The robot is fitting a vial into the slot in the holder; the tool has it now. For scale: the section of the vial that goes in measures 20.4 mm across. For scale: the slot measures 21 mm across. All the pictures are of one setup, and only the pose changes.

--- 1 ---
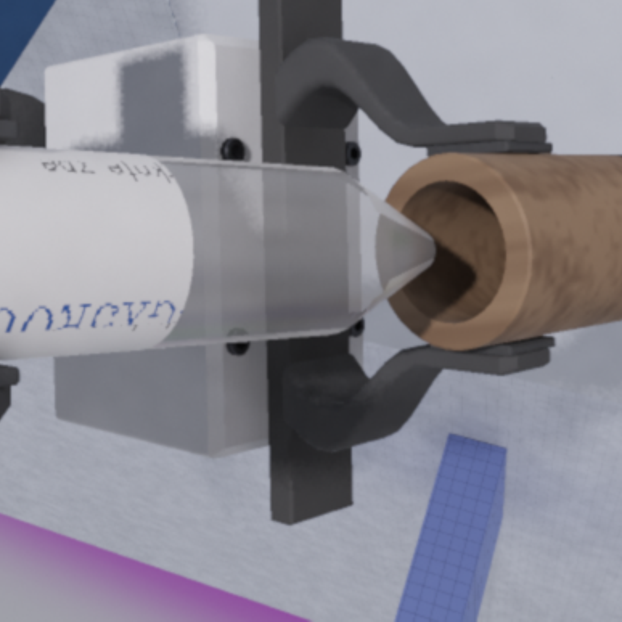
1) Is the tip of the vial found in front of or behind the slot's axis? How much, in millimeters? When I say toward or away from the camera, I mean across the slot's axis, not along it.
6.5 mm in front
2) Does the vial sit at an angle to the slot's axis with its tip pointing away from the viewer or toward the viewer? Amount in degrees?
0 degrees
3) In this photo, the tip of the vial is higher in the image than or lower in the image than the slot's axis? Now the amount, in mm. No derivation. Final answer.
0.5 mm higher
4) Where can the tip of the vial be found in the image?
(420, 250)
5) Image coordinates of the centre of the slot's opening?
(446, 252)
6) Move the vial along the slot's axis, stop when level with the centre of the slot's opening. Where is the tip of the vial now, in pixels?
(481, 245)

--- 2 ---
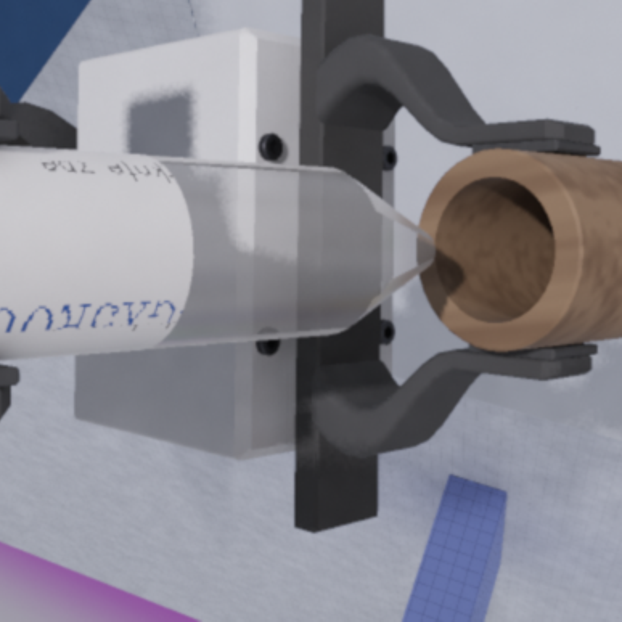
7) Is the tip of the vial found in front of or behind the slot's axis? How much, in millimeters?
0.0 mm
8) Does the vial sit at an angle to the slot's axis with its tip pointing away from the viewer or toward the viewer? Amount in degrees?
0 degrees
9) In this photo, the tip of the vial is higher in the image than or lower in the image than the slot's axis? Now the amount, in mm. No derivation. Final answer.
0.0 mm
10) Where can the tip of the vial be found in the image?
(420, 250)
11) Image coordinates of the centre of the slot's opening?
(491, 249)
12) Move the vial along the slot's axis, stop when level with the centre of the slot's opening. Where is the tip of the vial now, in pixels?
(491, 249)

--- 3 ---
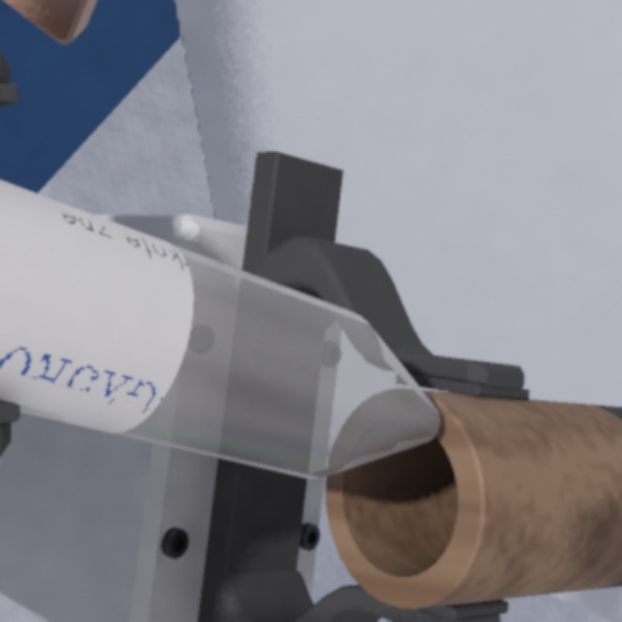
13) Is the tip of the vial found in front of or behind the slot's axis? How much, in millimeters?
8.0 mm in front
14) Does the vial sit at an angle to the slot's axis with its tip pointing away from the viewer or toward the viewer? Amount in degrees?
0 degrees
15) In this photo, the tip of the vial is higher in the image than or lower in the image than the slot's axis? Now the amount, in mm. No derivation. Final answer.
9.5 mm higher
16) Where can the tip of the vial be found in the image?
(424, 423)
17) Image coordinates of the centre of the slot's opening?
(397, 495)
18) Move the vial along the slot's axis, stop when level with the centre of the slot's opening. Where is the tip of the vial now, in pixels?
(441, 423)

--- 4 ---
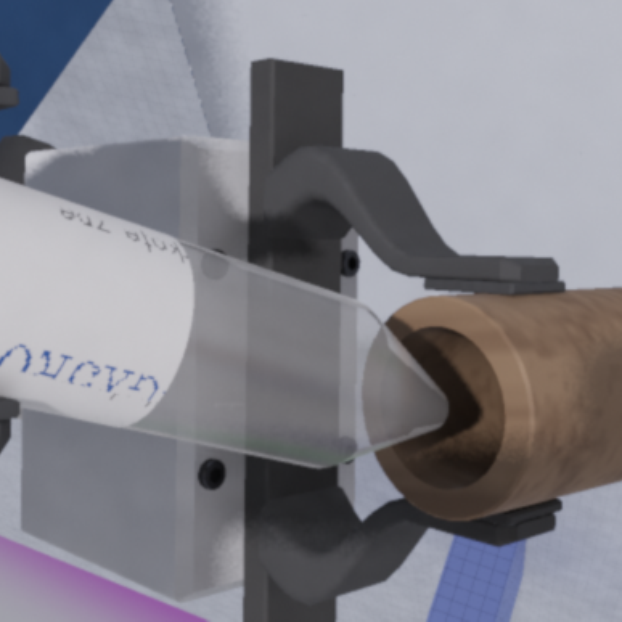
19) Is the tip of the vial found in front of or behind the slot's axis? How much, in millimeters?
0.0 mm
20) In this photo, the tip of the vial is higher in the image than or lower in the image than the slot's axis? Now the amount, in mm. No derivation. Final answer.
0.2 mm lower
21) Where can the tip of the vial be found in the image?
(433, 409)
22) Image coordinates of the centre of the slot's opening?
(438, 407)
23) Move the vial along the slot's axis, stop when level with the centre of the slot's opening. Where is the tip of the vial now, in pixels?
(439, 409)

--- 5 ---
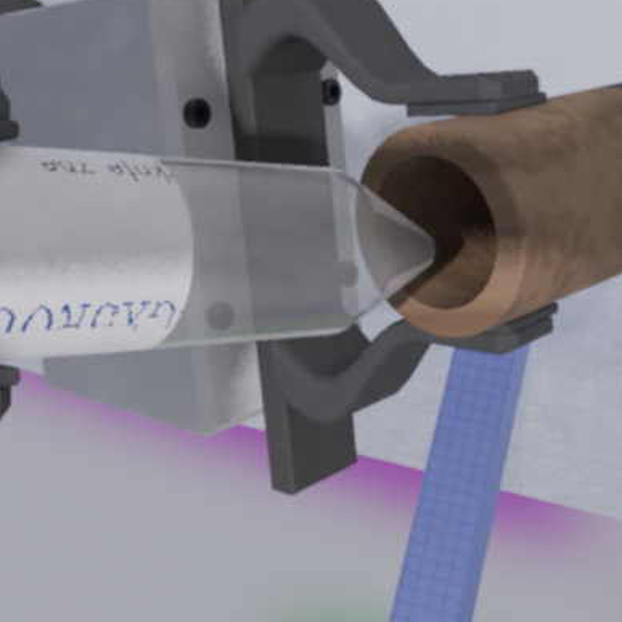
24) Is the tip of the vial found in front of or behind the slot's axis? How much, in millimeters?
2.0 mm behind
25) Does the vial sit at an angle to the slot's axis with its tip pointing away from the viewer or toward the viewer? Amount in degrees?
4 degrees away
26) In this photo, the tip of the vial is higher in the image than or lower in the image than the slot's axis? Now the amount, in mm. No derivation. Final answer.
1.7 mm lower
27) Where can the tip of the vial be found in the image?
(420, 250)
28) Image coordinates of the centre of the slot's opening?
(431, 233)
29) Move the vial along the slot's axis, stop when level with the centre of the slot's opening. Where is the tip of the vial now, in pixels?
(425, 248)

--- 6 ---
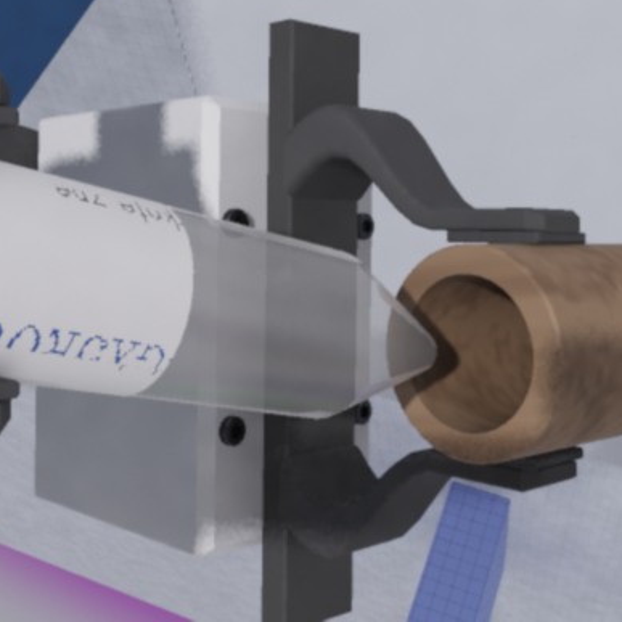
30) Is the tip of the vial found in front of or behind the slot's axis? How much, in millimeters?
3.9 mm behind
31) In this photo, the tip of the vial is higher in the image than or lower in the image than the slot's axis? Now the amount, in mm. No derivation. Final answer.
0.7 mm higher
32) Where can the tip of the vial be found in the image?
(421, 352)
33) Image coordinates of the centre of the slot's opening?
(465, 353)
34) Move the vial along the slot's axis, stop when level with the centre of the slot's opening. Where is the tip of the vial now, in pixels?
(442, 350)

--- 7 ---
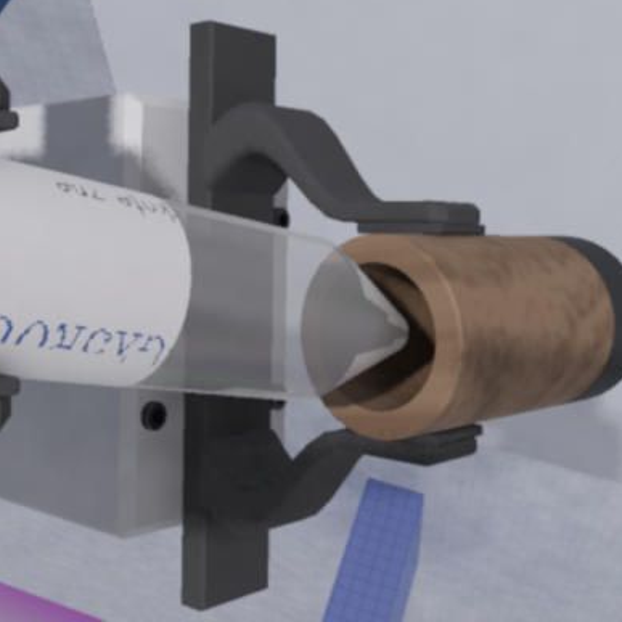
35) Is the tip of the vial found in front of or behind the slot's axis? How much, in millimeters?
4.8 mm in front
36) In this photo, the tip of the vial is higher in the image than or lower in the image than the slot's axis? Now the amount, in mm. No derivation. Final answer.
0.3 mm higher
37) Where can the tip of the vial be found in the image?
(393, 332)
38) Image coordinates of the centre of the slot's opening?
(374, 336)
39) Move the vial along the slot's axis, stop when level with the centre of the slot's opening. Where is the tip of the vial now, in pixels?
(401, 332)

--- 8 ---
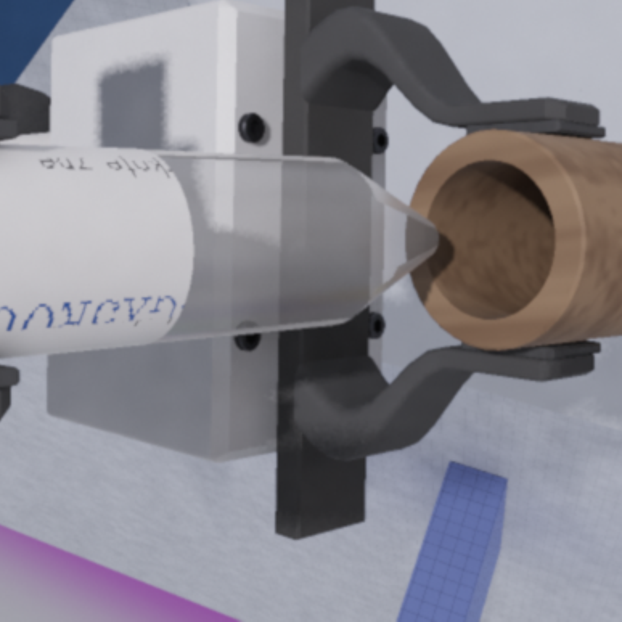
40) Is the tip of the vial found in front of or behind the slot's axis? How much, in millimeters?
6.5 mm behind
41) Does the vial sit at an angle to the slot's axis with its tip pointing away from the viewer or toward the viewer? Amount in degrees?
0 degrees
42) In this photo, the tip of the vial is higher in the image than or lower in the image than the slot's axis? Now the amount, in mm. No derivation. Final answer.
0.2 mm higher
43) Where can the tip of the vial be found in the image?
(423, 238)
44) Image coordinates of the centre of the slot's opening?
(486, 239)
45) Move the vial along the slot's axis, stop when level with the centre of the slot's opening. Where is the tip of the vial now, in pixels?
(447, 238)
